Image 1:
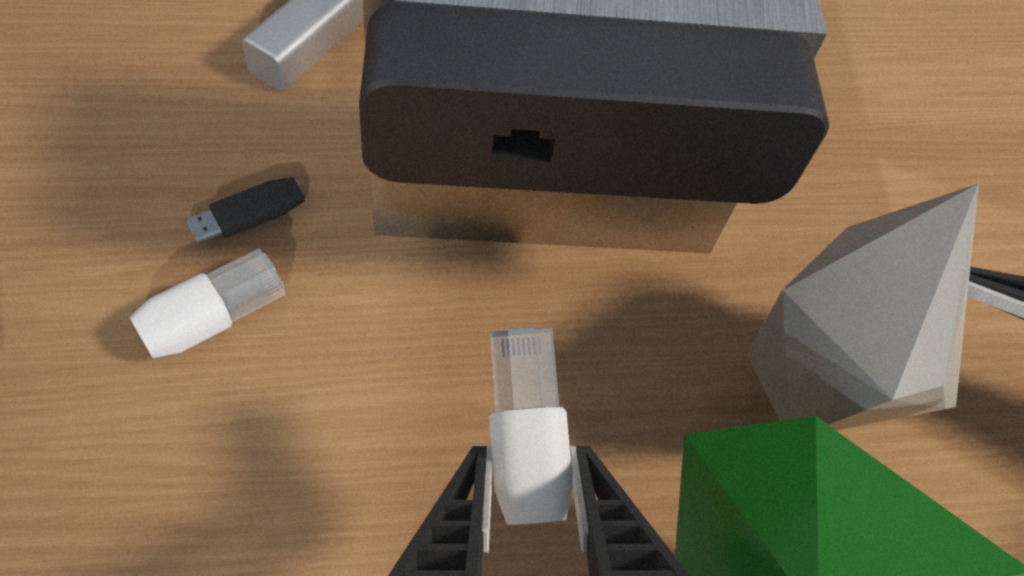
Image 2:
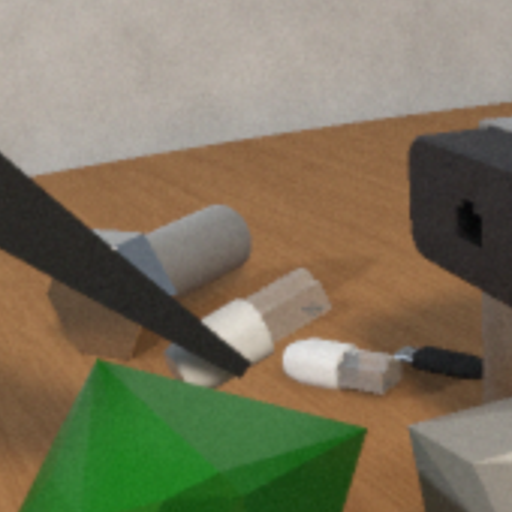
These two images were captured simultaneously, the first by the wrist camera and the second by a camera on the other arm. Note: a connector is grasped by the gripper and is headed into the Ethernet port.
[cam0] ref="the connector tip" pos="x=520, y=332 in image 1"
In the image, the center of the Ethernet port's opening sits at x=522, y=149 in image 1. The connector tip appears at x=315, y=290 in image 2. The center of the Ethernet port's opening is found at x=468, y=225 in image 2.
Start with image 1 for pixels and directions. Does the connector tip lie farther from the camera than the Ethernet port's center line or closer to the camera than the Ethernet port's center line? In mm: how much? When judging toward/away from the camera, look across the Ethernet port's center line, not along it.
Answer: 8.5 mm farther

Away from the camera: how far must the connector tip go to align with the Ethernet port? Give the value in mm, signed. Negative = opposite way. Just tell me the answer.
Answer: -8.5

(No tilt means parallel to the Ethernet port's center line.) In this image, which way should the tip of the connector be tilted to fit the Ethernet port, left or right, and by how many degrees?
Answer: Right, 4 degrees

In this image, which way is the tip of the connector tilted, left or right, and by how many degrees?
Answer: Left, 4 degrees

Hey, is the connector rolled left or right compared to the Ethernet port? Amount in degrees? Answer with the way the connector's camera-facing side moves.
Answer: 6 degrees left

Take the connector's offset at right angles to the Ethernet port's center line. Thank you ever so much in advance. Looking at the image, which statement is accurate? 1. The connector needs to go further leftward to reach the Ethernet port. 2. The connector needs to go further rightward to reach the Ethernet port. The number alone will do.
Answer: 2

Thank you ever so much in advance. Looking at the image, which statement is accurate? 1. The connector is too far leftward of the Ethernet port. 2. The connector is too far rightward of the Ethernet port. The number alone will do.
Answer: 1

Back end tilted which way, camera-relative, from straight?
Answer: Away from the camera.
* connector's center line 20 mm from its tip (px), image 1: x=529, y=438
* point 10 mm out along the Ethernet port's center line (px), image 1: x=523, y=188
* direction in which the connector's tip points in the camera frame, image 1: [-0.08, -0.97, 0.21]
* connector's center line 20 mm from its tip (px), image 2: x=236, y=337
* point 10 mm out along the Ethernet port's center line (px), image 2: x=428, y=232
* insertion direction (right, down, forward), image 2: [0.88, -0.20, 0.44]
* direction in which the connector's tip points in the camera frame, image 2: [0.77, -0.50, 0.39]
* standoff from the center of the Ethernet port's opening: 37.3 mm
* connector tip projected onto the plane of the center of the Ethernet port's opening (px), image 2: x=469, y=262
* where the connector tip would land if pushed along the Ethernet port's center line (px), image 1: x=519, y=175

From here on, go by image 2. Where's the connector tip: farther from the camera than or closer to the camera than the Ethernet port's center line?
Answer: farther

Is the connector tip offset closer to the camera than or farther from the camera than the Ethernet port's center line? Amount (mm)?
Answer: 2.5 mm farther
